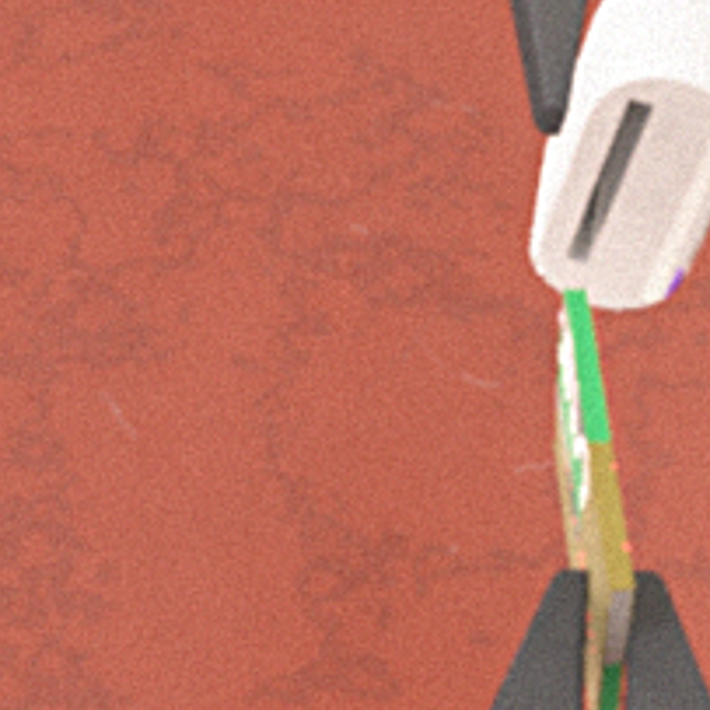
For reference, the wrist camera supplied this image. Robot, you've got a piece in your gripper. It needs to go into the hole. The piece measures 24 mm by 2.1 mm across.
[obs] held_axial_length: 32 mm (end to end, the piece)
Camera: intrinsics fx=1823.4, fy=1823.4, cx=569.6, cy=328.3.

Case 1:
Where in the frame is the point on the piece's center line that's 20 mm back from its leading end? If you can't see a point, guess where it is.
(595, 546)
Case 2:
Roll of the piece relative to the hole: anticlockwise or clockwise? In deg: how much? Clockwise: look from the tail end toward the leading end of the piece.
Anticlockwise, 14°
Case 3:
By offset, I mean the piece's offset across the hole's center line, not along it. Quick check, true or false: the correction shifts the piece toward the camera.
False
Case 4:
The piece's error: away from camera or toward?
Toward the camera.
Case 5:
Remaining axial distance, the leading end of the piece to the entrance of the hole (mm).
29 mm
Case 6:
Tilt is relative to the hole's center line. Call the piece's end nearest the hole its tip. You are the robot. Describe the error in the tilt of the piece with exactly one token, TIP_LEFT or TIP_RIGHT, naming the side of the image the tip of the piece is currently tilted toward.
TIP_LEFT
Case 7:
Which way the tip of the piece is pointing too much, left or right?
It points too much to the left.
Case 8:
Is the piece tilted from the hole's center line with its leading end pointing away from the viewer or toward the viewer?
Toward
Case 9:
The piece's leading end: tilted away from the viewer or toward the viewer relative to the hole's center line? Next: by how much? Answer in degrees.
Toward, 2°
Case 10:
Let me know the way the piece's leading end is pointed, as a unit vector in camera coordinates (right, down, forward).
[-0.11, -0.76, 0.64]
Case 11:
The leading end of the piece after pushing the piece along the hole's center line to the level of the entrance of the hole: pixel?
(597, 169)
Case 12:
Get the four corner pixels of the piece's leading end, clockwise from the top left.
(563, 287), (586, 286), (575, 445), (554, 447)
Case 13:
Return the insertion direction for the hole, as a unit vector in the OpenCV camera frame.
[0.10, -0.73, 0.68]
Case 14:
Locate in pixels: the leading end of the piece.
(569, 370)
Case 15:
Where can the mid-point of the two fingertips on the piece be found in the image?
(608, 587)
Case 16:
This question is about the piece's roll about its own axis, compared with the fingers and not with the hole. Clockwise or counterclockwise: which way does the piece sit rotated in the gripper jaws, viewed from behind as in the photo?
Clockwise
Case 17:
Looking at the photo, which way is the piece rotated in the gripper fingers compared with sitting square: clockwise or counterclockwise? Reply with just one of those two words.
clockwise
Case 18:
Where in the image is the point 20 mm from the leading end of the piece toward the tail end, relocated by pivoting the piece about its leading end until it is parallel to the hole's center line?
(545, 540)
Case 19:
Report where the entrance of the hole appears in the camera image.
(607, 185)
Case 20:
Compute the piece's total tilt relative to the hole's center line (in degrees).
13°
